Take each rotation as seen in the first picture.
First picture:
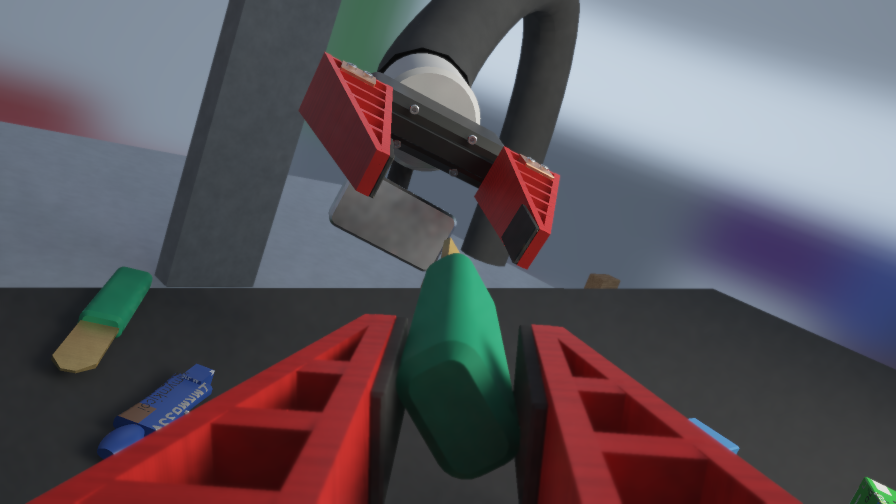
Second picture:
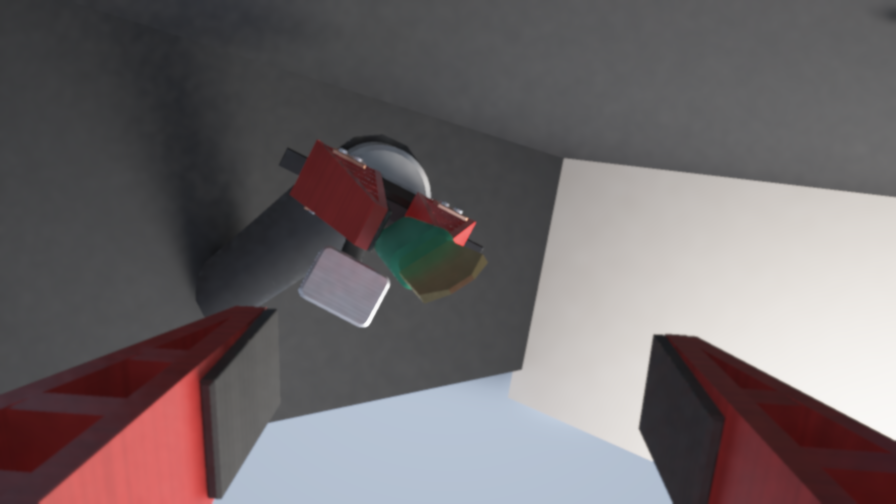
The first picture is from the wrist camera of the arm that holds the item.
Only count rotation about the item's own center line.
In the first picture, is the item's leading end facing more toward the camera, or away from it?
away
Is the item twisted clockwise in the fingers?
no
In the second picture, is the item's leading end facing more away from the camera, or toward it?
toward
